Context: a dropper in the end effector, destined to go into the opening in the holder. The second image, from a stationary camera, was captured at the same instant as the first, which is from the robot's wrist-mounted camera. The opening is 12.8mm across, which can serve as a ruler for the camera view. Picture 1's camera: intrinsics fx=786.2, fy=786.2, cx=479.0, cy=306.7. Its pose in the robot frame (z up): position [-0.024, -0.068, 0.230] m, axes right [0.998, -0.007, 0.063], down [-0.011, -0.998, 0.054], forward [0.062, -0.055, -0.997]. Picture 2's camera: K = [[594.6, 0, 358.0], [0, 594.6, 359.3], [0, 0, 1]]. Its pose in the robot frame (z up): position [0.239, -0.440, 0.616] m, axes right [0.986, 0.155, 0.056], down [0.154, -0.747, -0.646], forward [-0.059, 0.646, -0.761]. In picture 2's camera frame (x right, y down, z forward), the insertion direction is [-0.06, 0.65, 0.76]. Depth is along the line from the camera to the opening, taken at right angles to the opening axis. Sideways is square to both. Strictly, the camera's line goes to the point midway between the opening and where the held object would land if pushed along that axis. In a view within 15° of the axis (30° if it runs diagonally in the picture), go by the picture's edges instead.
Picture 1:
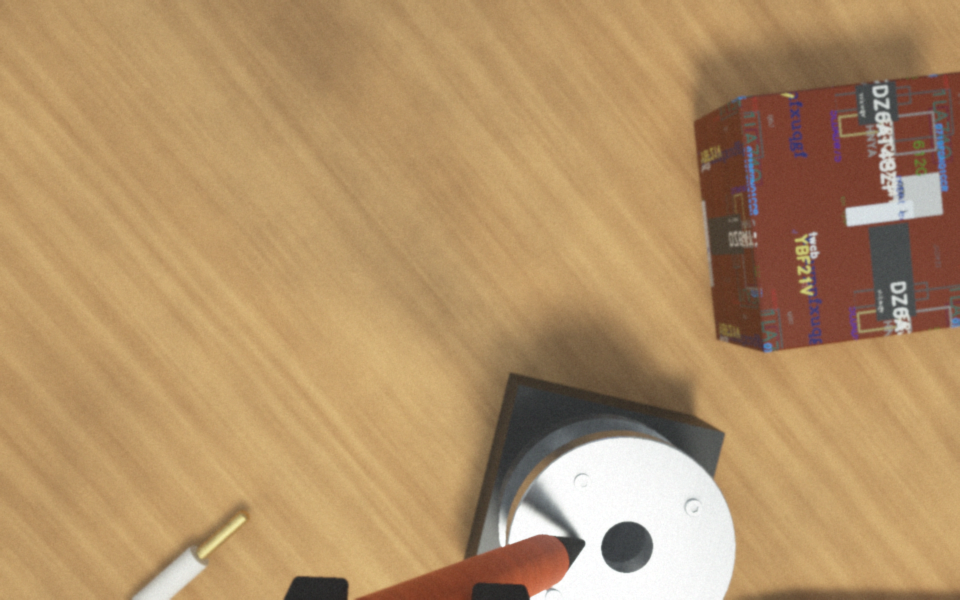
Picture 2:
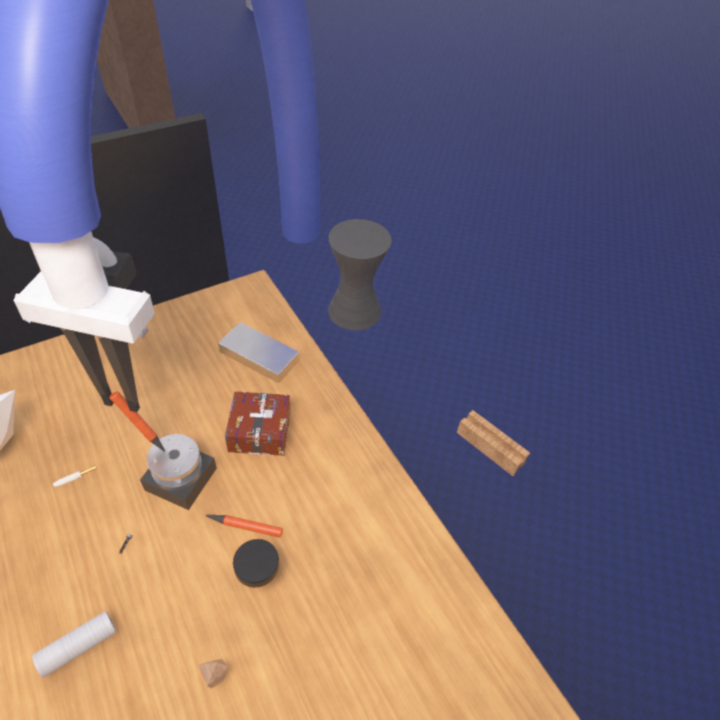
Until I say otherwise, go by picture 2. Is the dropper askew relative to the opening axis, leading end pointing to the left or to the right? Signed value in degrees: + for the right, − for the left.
+18.7

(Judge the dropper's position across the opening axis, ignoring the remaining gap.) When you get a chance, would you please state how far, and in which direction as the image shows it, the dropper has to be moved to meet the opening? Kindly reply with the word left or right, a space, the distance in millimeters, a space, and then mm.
right 7.7 mm

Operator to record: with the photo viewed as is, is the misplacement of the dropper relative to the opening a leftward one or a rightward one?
Leftward

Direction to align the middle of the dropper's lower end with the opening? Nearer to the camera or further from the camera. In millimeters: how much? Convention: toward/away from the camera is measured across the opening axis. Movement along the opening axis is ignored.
Nearer, 7.5 mm

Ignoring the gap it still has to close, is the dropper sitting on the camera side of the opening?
No

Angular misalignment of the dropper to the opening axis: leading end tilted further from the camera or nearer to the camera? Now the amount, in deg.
Nearer, 27.3°

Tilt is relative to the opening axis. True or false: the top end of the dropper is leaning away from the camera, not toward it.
True
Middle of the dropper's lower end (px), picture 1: (582, 543)
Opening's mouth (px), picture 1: (627, 547)
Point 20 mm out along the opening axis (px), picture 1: (651, 581)
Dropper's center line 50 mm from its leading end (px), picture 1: (483, 586)
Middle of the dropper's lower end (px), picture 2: (164, 451)
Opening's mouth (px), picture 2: (174, 454)
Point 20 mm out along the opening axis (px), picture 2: (170, 444)
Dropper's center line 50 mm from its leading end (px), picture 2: (135, 418)
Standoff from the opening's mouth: 0.7 mm
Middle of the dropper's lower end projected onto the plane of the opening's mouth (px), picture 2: (165, 451)
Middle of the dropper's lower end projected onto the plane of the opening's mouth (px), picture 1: (581, 542)
